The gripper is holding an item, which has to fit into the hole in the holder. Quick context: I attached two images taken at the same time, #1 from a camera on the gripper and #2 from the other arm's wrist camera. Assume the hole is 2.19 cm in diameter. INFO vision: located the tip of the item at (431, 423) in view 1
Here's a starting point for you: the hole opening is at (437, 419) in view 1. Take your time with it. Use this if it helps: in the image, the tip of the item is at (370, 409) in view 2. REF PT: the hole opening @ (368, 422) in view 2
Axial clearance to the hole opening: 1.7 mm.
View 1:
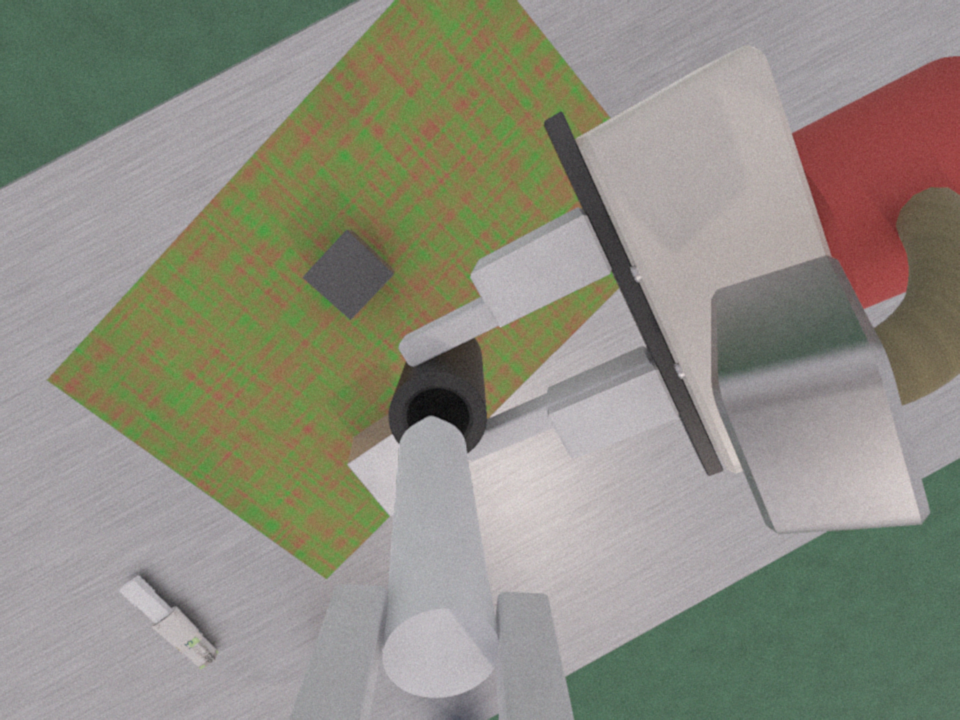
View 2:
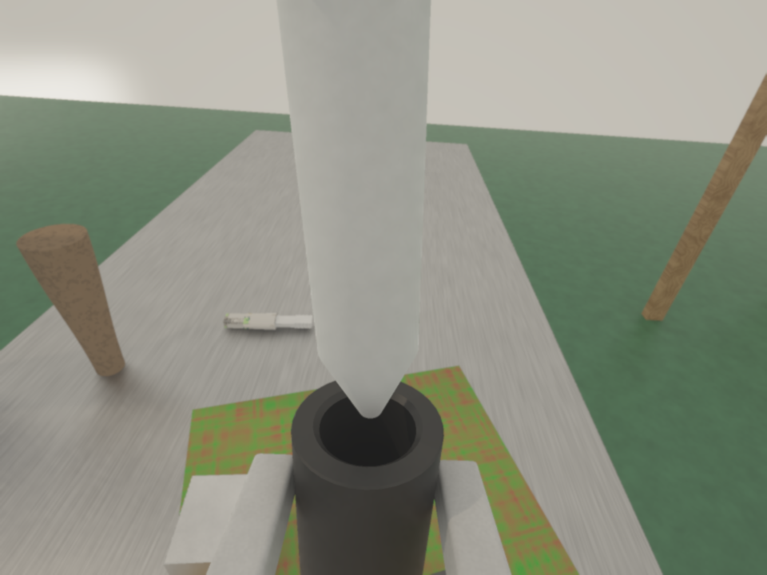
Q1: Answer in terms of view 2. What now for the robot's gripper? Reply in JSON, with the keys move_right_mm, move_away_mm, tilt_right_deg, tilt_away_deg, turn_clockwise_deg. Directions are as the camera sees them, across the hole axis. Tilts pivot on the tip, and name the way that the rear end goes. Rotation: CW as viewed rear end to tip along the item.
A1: {"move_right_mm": -0.4, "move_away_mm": -2.2, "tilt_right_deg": 4, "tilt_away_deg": 4, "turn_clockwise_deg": 0}

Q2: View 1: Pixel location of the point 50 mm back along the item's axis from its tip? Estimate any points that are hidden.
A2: (435, 511)

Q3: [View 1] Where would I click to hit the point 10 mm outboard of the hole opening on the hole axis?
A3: (436, 431)

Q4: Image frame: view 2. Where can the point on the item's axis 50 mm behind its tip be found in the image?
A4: (362, 195)

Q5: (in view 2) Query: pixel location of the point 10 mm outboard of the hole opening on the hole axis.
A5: (369, 386)

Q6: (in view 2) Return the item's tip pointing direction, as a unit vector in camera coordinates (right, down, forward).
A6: [0.01, 0.87, 0.50]

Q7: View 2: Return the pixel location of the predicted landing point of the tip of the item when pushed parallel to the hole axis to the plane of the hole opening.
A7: (370, 415)

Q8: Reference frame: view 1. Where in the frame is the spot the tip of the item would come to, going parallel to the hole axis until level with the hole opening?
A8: (431, 421)
